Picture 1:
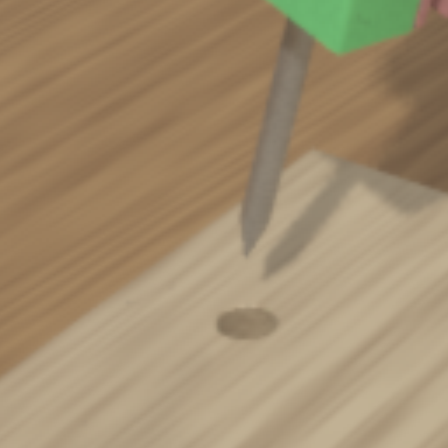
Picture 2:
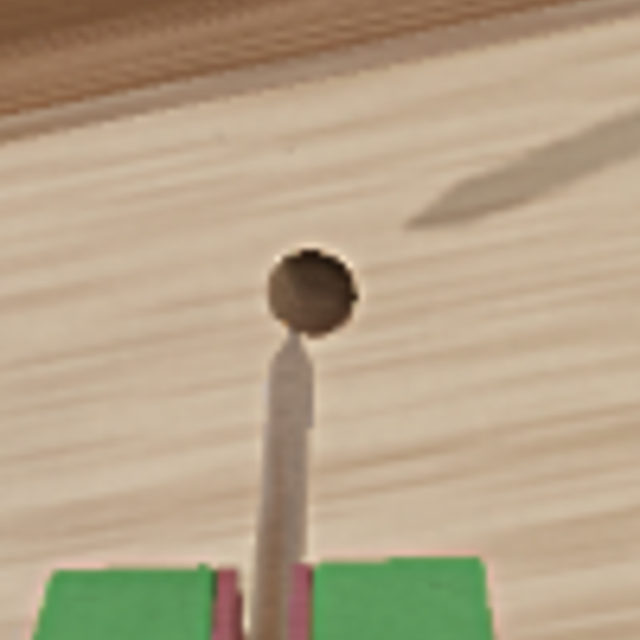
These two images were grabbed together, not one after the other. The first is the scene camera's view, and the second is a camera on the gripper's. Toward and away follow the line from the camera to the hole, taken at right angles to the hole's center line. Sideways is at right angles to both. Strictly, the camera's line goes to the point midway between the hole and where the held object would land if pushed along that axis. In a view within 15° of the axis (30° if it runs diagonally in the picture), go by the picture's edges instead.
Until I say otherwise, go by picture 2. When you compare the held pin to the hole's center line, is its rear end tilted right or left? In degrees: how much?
12° right
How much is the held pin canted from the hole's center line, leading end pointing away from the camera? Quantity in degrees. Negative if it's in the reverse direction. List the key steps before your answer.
Leading end at (293, 333)
30 mm back along its center line: (275, 625)
If it were straight, that would be at (200, 514)
The difference has a component of 72.4 px away from the camera
At about 17.28 px/mm, that's 72.4 / 17.28 = 4.2 mm
Its rear end leans asin(4.2 / 30) = 8° that way, so its leading end points towards the camera
=> -8
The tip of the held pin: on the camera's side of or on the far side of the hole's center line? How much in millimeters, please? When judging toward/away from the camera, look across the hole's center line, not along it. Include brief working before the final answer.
Picture 2: leading end at (293, 333), hole at (312, 293)
Picture 1: leading end at (245, 255), hole at (247, 322)
Let g be the gap along the axis, d the offset away from picture 2's camera, and s the offset to the right in picture 2
s ≈ 0.1 mm
In picture 2 it looks 2.8 mm out along the axis: 0.34 g + 0.94 d = 2.8
In picture 1 it looks 6.1 mm out along the axis: 0.84 g - 0.53 d + 0.12 s = 6.1
Solving: g = 7.4 mm, d = 0.3 mm
=> 0.3 mm to the far side
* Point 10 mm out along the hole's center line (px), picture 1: (242, 230)
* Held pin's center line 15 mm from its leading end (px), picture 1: (278, 120)
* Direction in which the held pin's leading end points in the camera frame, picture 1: [-0.21, 0.66, 0.72]
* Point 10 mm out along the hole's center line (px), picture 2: (287, 342)
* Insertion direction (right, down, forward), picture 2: [0.13, -0.25, 0.96]
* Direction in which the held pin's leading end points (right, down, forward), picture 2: [0.00, -0.46, 0.89]
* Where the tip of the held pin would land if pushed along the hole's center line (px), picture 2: (312, 297)
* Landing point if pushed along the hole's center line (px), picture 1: (249, 323)
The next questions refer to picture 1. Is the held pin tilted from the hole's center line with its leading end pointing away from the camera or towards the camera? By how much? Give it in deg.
5° away
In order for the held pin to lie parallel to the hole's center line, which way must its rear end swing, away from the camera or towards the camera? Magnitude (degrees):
5° away
